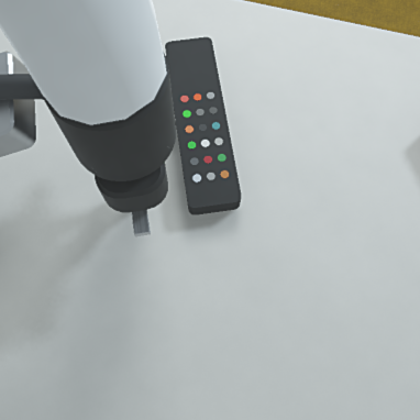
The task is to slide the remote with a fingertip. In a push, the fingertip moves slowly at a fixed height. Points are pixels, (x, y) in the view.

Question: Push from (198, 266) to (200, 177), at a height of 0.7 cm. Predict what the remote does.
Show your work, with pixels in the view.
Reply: In the view, it goes mostly up.
The center of mass is at (200, 121).
The push's line passes through the center of mass.
Pushing up, through the center of mass, slides it with almost no turn.
Answer: It slides along with almost no turn.
